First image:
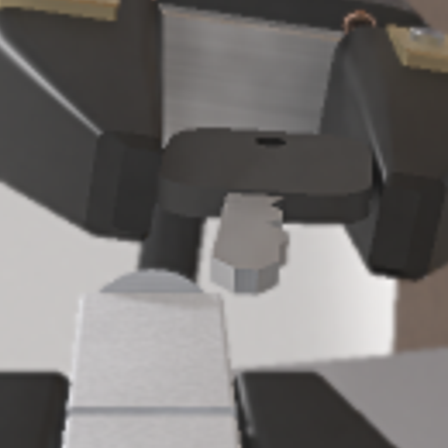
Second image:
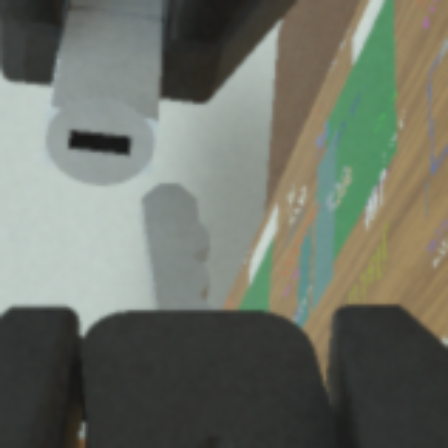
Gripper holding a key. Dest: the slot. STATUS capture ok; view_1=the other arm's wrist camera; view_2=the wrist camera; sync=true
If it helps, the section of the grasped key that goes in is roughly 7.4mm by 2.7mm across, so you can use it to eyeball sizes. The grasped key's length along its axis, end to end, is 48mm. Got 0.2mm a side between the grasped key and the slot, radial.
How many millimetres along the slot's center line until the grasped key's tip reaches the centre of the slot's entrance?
2.4 mm
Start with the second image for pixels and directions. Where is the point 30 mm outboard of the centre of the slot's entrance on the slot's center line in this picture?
[80, 310]
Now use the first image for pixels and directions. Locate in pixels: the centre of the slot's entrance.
[151, 335]
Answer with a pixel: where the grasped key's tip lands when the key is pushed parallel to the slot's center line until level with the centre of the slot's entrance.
[247, 291]
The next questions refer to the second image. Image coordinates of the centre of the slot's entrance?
[99, 142]
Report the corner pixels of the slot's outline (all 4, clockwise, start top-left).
[69, 129], [132, 136], [129, 155], [67, 148]
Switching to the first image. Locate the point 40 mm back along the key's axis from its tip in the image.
[268, 163]
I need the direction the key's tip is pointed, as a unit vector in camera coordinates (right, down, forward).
[-0.13, 0.32, -0.94]
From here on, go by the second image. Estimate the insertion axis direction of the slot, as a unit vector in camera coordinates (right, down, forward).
[-0.01, -0.61, 0.79]
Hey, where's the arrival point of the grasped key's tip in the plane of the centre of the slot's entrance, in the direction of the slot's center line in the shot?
[168, 179]
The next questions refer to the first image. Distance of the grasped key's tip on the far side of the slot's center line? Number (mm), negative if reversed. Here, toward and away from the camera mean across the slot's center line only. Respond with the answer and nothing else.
-3.7
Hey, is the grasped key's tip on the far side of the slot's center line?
no
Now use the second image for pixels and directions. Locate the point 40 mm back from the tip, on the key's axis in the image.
[211, 439]
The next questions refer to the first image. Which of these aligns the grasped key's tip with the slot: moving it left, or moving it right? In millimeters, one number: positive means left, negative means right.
9.4
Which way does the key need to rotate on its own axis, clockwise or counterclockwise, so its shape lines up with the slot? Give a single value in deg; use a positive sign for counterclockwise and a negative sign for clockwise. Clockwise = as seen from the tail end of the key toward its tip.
-1
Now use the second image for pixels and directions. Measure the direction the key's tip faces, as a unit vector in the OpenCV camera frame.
[-0.14, -0.62, 0.77]
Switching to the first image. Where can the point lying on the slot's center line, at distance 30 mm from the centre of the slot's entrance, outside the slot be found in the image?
[151, 229]
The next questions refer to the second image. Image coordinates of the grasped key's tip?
[168, 191]
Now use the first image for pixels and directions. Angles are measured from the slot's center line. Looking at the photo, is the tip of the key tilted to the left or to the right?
To the left.
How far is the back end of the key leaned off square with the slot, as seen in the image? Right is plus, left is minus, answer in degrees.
7°
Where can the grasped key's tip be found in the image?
[245, 282]
